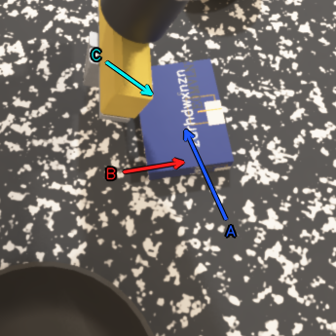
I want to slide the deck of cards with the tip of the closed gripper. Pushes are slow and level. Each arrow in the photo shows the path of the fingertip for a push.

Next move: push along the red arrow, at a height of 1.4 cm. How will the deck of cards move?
It slides, and turns counterclockwise by about 30° (seen from above).
